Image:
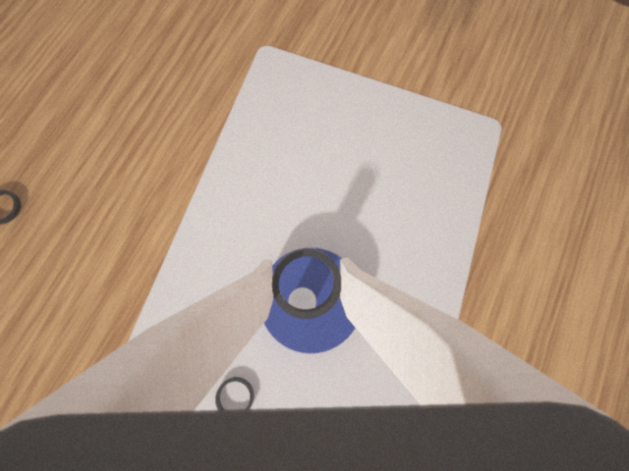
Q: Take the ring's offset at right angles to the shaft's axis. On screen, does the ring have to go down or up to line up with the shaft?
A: Down
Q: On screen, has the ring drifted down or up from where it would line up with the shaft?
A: Up
